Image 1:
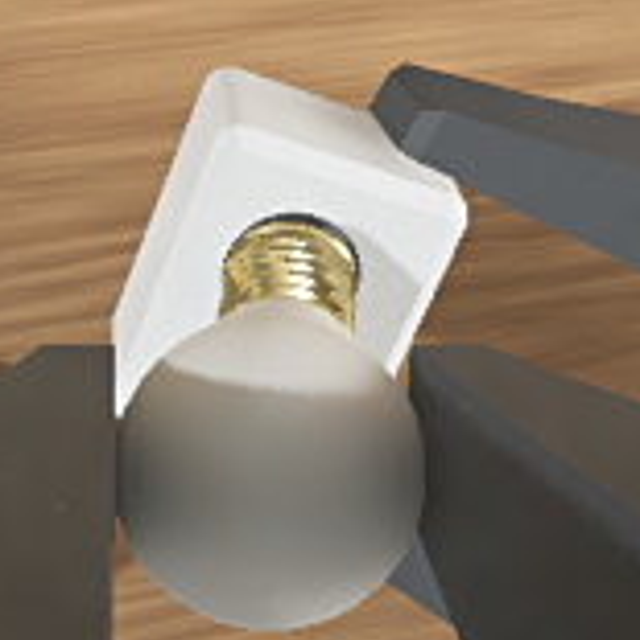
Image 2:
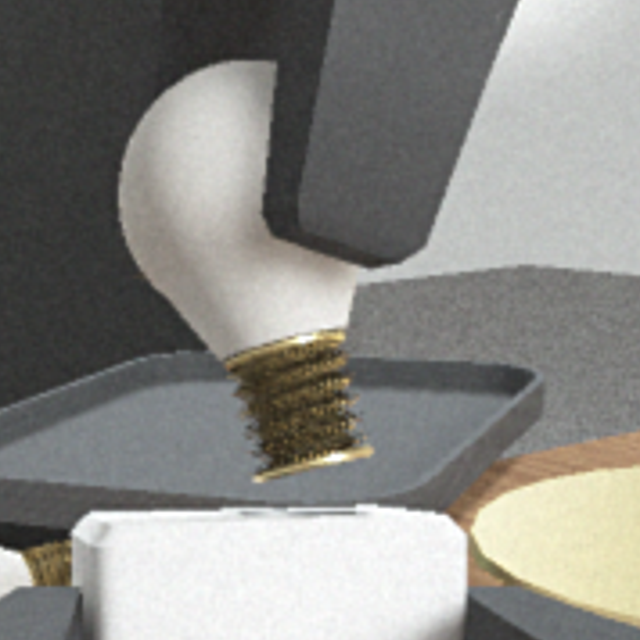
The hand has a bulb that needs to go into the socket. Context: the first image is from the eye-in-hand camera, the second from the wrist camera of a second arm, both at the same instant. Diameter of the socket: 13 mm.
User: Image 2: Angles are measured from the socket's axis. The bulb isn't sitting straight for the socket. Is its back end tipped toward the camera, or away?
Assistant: Away
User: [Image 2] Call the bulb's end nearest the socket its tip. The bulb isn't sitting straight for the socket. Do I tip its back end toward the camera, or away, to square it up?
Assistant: Toward
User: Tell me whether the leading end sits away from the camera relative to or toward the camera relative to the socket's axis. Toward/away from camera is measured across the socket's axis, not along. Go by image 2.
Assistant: away
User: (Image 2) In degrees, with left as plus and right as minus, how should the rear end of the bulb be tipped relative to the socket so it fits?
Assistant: -13°
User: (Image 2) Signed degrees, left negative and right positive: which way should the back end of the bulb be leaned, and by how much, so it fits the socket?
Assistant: +13°
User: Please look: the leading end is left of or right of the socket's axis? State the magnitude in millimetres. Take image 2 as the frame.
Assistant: right, 1 mm
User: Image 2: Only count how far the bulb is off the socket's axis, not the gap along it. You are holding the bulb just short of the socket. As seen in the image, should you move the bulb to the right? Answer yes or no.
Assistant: No
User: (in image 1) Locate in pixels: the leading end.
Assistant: (290, 274)
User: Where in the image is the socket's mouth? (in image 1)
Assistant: (291, 276)
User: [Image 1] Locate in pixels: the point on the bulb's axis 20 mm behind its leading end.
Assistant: (274, 417)
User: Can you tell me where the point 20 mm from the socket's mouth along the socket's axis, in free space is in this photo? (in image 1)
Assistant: (314, 380)
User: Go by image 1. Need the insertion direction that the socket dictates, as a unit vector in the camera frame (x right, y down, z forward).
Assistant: [-0.04, -0.44, 0.90]
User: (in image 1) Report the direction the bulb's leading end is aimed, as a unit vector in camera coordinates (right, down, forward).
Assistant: [0.11, -0.58, 0.80]
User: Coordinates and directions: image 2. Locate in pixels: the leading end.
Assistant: (313, 469)
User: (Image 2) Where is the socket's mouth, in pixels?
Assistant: (298, 512)
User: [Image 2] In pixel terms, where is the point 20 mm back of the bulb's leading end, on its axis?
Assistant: (262, 262)
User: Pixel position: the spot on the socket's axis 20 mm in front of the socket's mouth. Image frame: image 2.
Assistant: (296, 296)
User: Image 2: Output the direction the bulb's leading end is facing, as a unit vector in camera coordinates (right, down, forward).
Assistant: [0.24, 0.97, 0.03]
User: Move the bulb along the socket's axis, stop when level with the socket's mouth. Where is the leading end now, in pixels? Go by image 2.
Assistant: (313, 511)
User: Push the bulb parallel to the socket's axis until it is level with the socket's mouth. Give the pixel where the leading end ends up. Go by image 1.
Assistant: (286, 256)
